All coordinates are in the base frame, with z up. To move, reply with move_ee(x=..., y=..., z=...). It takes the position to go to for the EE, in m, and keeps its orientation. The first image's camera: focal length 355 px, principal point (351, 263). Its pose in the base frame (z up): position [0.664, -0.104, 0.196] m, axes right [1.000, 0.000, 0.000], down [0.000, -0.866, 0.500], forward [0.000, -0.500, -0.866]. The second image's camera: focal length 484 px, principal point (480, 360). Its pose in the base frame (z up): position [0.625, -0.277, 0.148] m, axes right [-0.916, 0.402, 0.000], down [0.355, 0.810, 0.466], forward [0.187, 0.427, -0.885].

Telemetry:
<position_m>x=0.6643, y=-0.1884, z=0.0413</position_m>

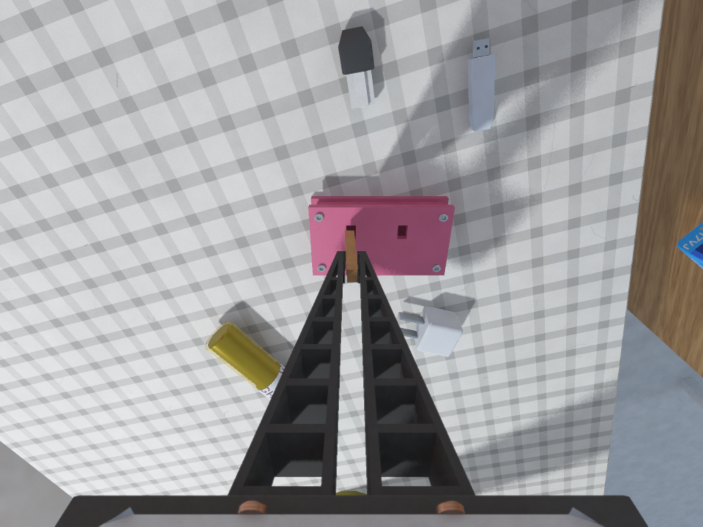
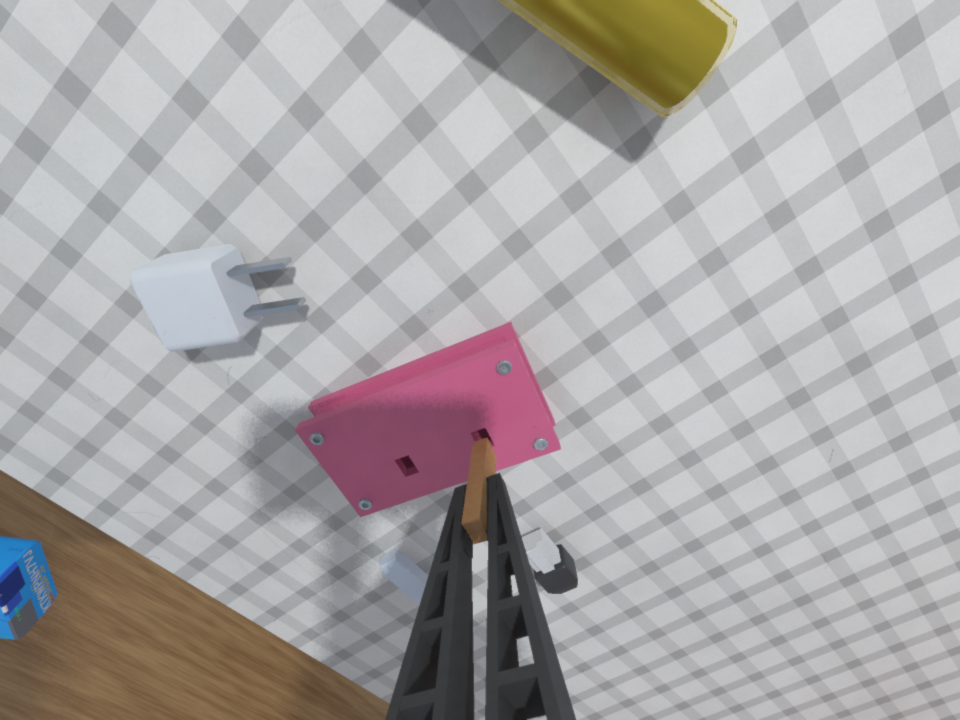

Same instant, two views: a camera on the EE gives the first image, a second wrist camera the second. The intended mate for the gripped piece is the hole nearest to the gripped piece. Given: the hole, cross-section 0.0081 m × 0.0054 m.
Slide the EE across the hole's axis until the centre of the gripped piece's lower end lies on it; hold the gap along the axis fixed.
move_ee(x=0.6651, y=-0.1883, z=0.0413)
